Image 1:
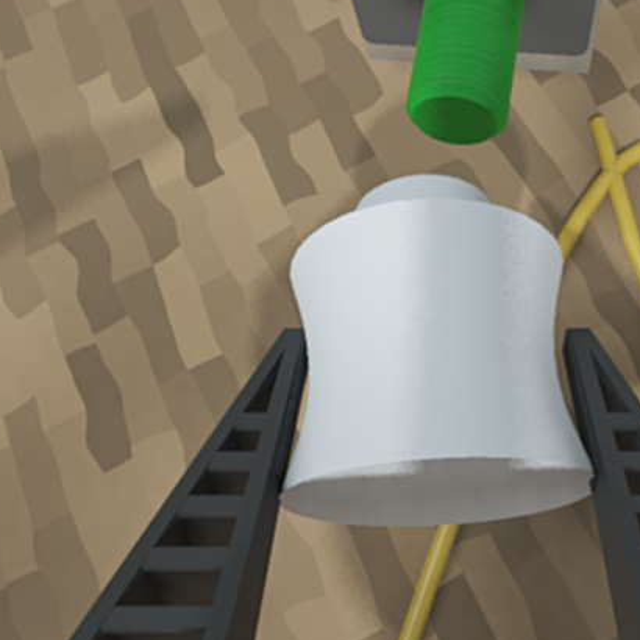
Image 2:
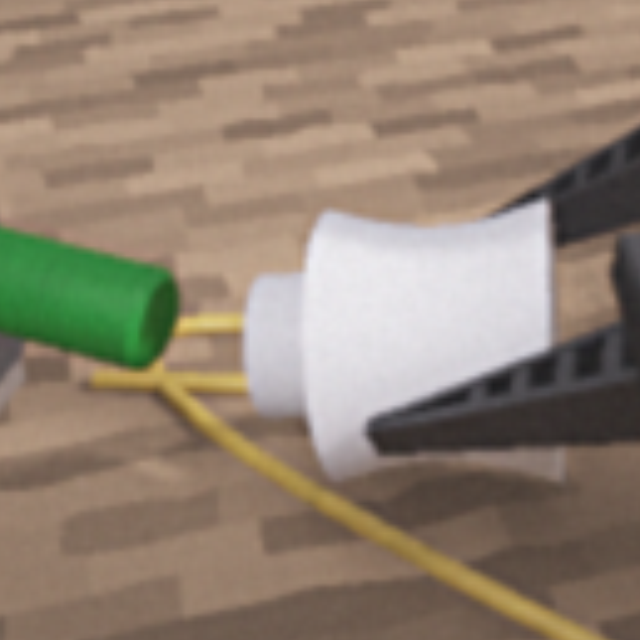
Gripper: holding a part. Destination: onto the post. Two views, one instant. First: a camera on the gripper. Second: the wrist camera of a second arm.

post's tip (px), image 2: (160, 322)
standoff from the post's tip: 25.0 mm
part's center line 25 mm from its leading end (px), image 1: (430, 328)
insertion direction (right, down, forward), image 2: [-0.92, -0.21, 0.33]
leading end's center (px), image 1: (424, 217)
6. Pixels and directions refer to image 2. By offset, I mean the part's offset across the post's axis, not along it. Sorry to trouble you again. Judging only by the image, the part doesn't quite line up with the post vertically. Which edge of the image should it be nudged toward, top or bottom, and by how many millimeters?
Bottom, 0.8 mm
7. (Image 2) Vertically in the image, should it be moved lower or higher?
Lower
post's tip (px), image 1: (454, 122)
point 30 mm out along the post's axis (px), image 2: (293, 357)
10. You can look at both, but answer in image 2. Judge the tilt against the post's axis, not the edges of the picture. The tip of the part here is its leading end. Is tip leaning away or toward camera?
toward
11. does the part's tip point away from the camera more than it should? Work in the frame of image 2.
no
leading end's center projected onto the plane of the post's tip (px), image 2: (152, 316)
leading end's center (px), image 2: (264, 346)
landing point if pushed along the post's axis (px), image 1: (442, 111)
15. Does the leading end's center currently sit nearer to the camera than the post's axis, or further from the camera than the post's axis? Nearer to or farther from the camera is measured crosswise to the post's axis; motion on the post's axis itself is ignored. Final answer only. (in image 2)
nearer
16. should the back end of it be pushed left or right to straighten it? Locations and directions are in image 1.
left
